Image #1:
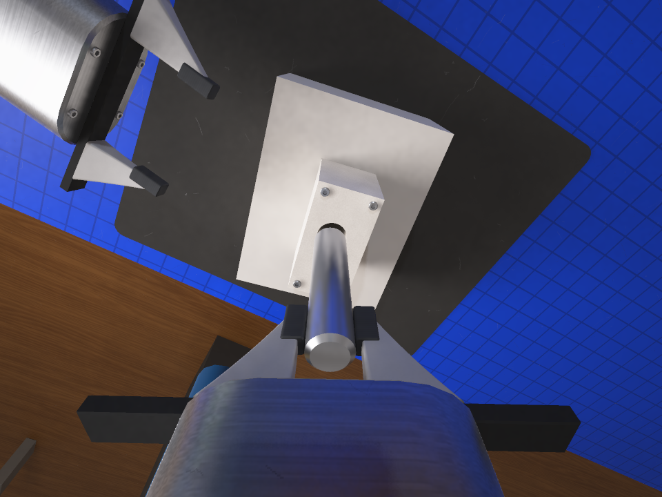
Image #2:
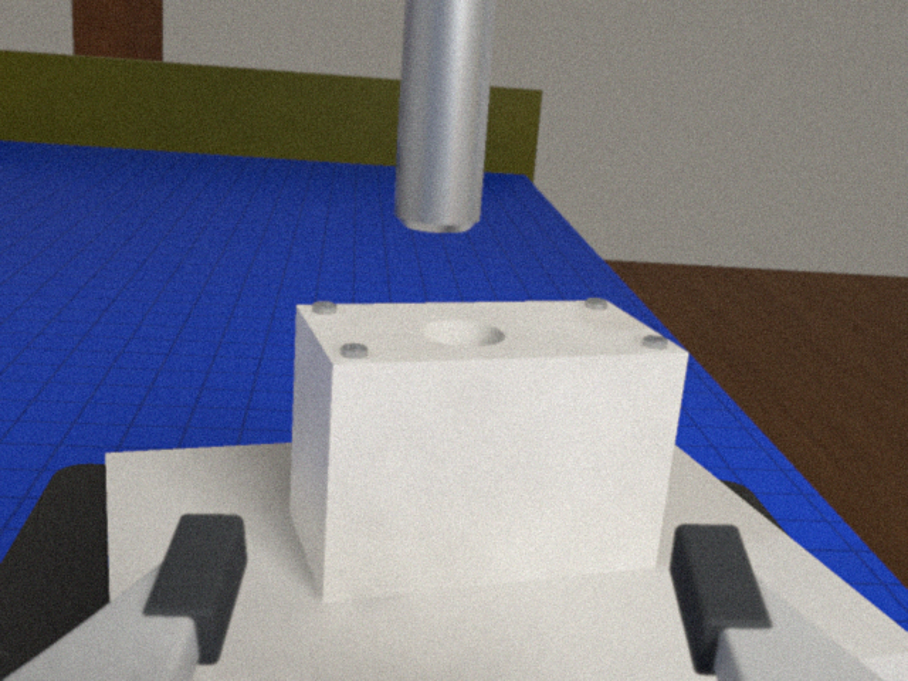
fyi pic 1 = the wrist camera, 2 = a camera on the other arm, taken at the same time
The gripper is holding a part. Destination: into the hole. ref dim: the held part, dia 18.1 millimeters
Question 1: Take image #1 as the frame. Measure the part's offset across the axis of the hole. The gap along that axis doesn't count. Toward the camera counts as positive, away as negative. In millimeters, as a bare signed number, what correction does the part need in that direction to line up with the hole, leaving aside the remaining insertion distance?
-9.8

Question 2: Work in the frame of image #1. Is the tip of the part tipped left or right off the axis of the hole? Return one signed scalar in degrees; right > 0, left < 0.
-1
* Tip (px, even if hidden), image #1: (330, 240)
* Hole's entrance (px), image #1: (331, 236)
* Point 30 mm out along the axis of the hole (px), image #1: (331, 259)
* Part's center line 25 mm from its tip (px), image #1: (330, 263)
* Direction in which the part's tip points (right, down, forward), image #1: [0.00, -0.47, 0.88]
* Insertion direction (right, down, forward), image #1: [0.01, -0.47, 0.88]
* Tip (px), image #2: (436, 225)
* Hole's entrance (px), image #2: (462, 332)
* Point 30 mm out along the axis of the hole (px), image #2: (474, 200)
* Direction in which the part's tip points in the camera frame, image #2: [-0.07, 0.95, 0.30]
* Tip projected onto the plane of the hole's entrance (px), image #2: (427, 338)
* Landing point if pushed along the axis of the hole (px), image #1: (330, 222)

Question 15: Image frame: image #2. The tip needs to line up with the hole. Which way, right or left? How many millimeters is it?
7.6 mm right

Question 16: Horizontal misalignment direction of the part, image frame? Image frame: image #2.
left

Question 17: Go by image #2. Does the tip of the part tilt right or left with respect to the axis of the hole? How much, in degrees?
1° right
